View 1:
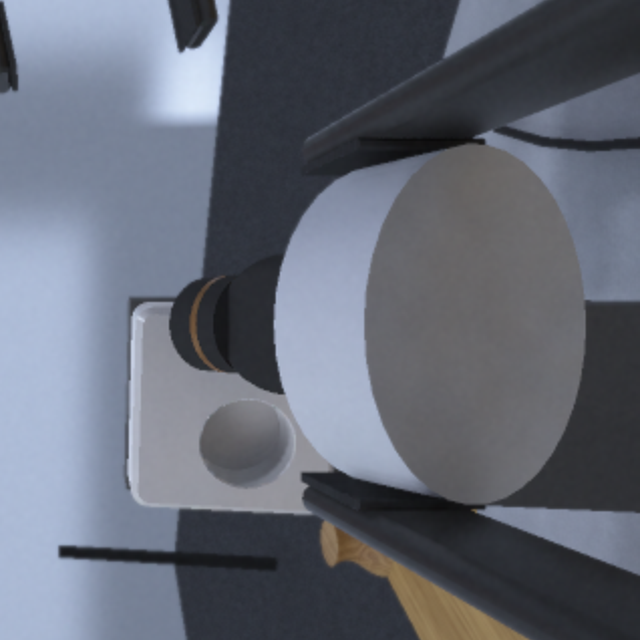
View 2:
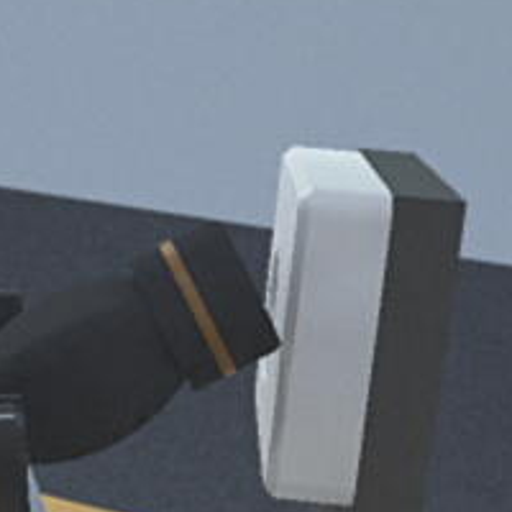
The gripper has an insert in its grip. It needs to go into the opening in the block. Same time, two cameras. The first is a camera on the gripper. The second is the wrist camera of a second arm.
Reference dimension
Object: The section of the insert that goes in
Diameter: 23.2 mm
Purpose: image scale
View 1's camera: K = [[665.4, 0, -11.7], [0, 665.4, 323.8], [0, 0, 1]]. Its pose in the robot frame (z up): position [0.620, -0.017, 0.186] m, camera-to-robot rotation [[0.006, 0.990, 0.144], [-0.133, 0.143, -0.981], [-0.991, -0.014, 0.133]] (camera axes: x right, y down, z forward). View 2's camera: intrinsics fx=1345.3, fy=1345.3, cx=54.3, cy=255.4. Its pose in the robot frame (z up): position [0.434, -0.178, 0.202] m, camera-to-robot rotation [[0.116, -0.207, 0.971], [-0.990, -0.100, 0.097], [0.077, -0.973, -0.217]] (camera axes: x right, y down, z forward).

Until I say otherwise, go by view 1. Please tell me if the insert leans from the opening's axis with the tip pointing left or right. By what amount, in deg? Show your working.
Tip at (204, 324)
50 mm back along its center line: (397, 324)
If it were straight, that would be at (256, 364)
The difference has a component of 153.8 px right
At about 5.89 px/mm, that's 153.8 / 5.89 = 26.1 mm
Its tail end leans asin(26.1 / 50) = 31° that way, so its tip points left
Answer: left, 31°

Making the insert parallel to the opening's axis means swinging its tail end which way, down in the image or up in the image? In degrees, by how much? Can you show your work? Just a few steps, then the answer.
Tip at (204, 324)
50 mm back along its center line: (397, 324)
If it were straight, that would be at (256, 364)
The difference has a component of 36.3 px up in the image
At about 5.5 px/mm, that's 36.3 / 5.5 = 6.6 mm
Its tail end leans asin(6.6 / 50) = 8° that way, so its tip points down in the image
Answer: down, 8°

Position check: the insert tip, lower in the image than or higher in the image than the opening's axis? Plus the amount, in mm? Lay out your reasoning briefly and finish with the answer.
Tip at (204, 324), opening at (247, 444)
Gap along the axis ≈ 6.1 mm
Pushed straight in, it lands at (200, 320)
Its miss has a component of 121.7 px up in the image
Scale that way ≈ 3.73 px/mm
Offset = 121.7 / 3.73 = 32.6 mm
Answer: higher, 32.6 mm
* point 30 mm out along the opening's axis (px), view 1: (280, 487)
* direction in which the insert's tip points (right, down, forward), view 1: [-0.41, 0.00, 0.91]
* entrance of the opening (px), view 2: (270, 315)
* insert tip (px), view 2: (249, 282)
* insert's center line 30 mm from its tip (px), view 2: (81, 366)
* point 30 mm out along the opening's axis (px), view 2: (108, 298)
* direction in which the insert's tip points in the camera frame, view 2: [0.89, -0.45, -0.07]
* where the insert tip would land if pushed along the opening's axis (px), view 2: (287, 286)
